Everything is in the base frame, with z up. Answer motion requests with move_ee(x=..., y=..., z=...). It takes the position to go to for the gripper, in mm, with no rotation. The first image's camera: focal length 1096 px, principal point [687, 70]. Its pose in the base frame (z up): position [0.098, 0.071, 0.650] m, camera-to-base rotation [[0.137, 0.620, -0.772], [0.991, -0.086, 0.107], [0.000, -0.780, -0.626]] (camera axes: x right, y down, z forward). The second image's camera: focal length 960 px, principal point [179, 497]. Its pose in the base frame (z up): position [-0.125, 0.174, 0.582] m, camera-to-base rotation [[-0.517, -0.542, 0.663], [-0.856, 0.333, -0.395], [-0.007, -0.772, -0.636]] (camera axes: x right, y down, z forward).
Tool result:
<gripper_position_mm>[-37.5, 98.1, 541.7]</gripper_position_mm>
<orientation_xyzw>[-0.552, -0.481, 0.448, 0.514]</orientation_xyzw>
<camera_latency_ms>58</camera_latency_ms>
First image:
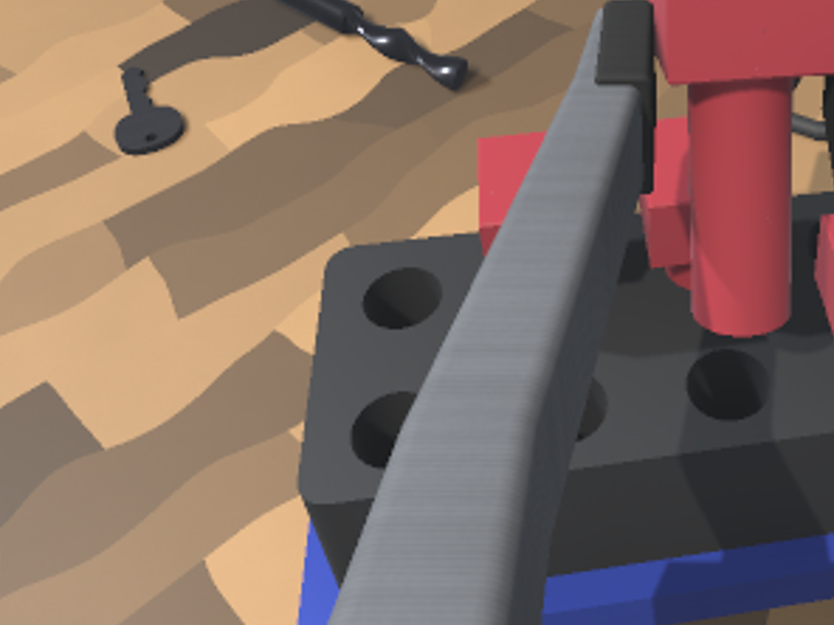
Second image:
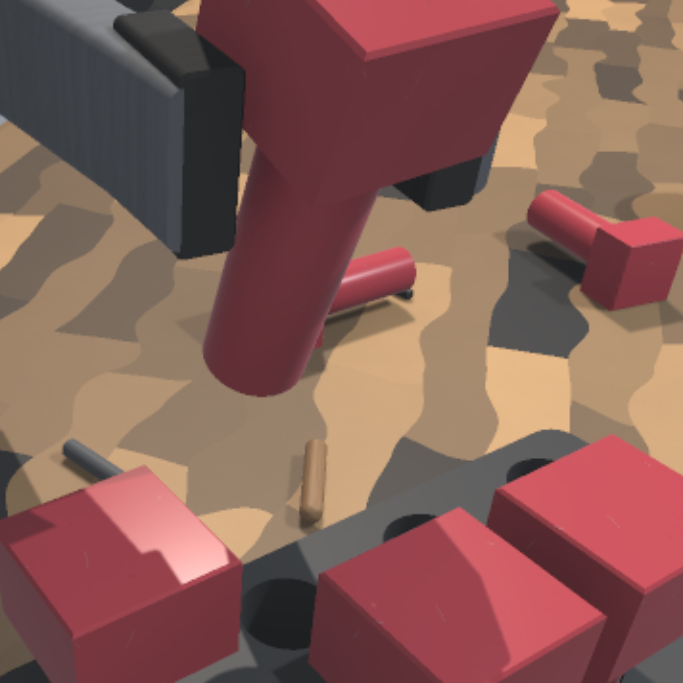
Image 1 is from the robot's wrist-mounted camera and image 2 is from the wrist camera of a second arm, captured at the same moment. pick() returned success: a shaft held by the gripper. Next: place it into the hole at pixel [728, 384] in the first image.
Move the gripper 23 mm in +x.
move_ee(x=-14.5, y=98.1, z=541.7)
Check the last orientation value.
[-0.552, -0.481, 0.448, 0.514]
